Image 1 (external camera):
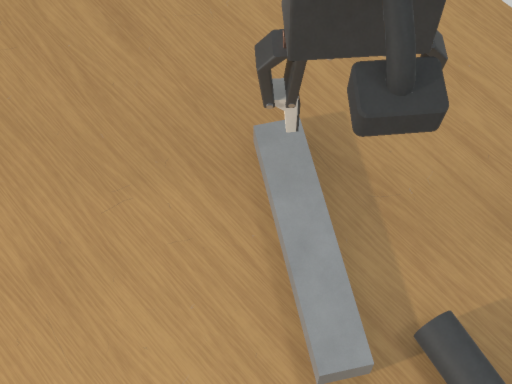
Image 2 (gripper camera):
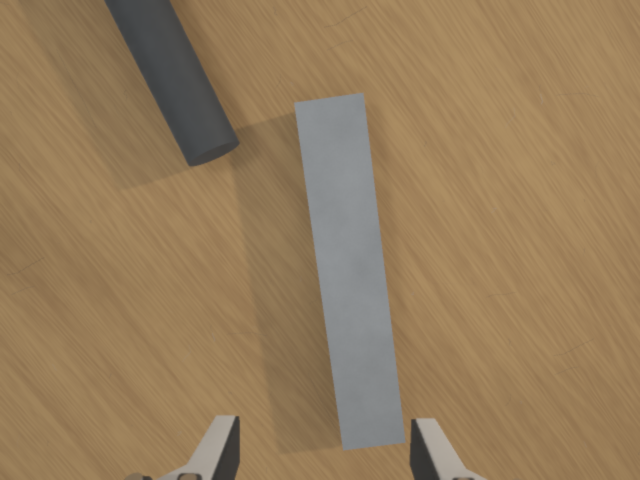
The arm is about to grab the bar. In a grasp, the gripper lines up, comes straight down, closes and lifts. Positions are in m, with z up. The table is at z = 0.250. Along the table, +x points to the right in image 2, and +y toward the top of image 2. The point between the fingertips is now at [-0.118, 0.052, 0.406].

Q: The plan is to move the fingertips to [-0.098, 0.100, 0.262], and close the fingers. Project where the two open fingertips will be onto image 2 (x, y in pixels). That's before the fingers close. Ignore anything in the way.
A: [307, 252] and [396, 253]

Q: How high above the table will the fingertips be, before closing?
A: 0.012 m

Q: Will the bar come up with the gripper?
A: Yes.

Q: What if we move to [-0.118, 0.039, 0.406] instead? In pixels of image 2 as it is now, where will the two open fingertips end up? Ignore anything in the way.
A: [240, 470] and [409, 472]

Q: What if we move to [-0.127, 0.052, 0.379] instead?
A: [233, 402] and [377, 404]

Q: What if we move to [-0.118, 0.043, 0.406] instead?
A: [240, 462] and [409, 464]
